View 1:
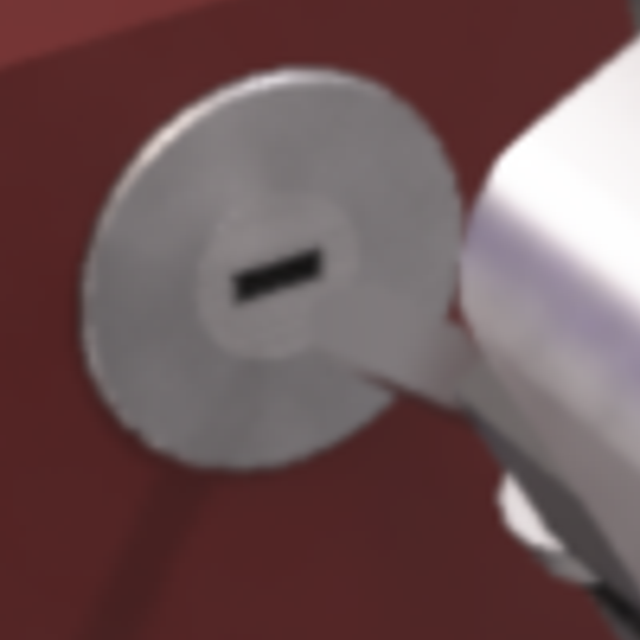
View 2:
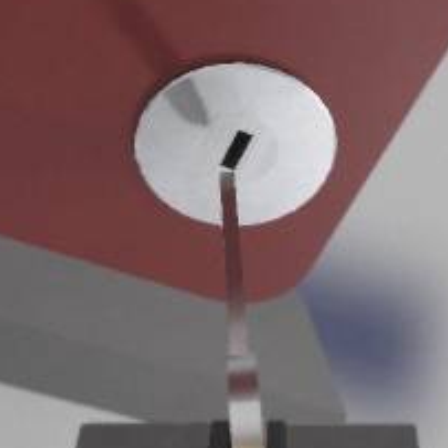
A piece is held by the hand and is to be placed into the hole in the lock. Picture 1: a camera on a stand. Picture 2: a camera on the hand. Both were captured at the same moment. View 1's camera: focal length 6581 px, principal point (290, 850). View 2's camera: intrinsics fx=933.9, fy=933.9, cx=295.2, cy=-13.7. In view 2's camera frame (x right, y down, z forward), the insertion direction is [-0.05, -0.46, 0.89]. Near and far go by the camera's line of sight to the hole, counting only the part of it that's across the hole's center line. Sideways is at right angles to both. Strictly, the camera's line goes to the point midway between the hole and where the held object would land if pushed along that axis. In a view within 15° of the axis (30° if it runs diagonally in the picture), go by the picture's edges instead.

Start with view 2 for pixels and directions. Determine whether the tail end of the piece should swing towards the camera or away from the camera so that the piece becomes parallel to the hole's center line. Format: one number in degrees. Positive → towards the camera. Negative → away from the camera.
8
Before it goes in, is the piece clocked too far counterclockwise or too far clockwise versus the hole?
counterclockwise
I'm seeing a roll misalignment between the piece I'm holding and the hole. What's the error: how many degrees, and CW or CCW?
25° CCW
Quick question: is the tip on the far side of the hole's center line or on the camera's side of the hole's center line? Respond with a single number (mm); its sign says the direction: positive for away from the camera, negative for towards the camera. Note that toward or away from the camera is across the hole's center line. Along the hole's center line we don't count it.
0.8
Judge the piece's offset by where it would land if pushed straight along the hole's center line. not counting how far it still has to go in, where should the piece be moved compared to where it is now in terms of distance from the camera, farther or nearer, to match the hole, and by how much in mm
nearer, 0.8 mm
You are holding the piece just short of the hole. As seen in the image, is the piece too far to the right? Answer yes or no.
No
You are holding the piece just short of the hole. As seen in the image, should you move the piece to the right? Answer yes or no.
Yes
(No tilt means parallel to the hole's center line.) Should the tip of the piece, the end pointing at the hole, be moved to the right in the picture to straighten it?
Yes
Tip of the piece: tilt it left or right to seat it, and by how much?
Right by 4°
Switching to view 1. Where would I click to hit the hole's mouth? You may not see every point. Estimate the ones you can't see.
(277, 275)
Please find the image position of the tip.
(327, 309)
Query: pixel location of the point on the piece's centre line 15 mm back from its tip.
(441, 360)
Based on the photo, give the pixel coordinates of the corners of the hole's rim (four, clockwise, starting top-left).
(230, 274), (321, 245), (324, 276), (234, 305)
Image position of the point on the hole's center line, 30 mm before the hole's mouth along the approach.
(475, 437)
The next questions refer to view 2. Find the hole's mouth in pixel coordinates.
(236, 150)
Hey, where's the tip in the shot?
(226, 176)
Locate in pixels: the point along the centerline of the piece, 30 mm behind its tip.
(239, 365)
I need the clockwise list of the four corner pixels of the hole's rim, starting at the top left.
(238, 129), (253, 134), (234, 170), (219, 165)
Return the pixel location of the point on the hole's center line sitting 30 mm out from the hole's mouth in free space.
(234, 304)
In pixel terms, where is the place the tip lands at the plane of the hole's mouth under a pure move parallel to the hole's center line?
(227, 154)
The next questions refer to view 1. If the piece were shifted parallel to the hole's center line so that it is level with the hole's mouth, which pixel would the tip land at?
(294, 282)
